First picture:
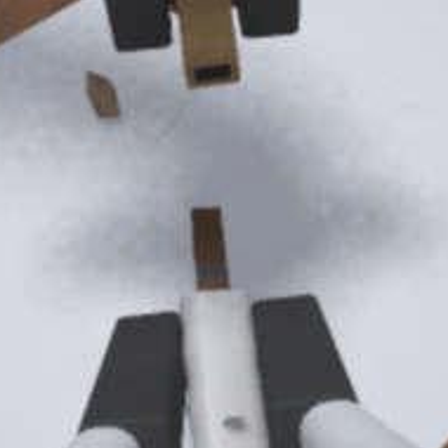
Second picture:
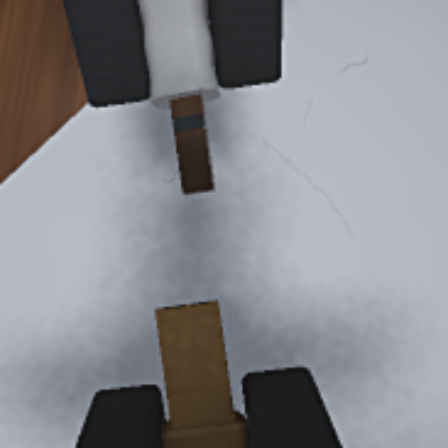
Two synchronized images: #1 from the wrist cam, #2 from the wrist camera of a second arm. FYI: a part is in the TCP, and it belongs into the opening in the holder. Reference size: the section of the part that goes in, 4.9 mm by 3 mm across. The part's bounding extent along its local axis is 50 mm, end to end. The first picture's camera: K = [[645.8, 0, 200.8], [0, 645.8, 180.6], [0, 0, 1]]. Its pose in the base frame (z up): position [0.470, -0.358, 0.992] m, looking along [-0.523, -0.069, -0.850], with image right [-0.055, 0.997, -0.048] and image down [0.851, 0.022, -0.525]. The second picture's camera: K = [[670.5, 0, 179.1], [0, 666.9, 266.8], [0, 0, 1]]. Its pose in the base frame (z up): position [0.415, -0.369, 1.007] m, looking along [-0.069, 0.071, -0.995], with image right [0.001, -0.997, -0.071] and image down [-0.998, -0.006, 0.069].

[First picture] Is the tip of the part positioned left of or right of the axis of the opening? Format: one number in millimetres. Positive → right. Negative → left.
-3.7
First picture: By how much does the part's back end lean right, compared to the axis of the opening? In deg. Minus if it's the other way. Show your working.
Leading end at [204, 211]
30 mm back along its center line: [225, 403]
If it were straight, that would be at [225, 403]
The difference has a component of 0.0 px right
At about 7.14 px/mm, that's 0.0 / 7.14 = 0.0 mm
Its back end leans asin(0.0 / 30) = 0° that way
=> 0
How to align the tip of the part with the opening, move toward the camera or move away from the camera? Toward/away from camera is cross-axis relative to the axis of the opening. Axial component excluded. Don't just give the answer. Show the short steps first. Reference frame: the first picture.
The first picture: leading end at [204, 211], opening at [212, 73]
The second picture: leading end at [199, 192], opening at [186, 305]
Let g be the gap along the axis, d the offset away from the first picture's camera, and s the offset to the right in the first picture
s ≈ -3.7 mm
In the first picture it looks 21.7 mm out along the axis: 0.79 g + 0.61 d + 0.01 s = 21.7
In the second picture it looks 17.4 mm out along the axis: 1.0 g + 0.05 d = 17.4
Solving: g = 16.7 mm, d = 14.0 mm
=> toward
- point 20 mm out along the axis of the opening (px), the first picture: [226, 186]
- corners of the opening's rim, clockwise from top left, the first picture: [194, 68], [229, 64], [230, 77], [196, 82]
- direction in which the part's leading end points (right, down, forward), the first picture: [-0.09, -0.88, 0.47]
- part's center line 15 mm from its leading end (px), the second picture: [186, 98]
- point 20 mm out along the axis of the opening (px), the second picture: [166, 161]
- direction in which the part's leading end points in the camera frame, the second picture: [0.14, 0.99, 0.00]
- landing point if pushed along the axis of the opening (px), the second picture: [214, 296]
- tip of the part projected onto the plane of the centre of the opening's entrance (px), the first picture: [195, 125]
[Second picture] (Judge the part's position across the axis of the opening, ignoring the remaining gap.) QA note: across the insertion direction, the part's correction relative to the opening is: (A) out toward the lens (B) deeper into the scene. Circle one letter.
A
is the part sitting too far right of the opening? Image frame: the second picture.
yes
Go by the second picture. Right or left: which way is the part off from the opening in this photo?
It's off to the right.
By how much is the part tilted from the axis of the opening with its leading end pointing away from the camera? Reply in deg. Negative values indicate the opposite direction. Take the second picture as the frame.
0
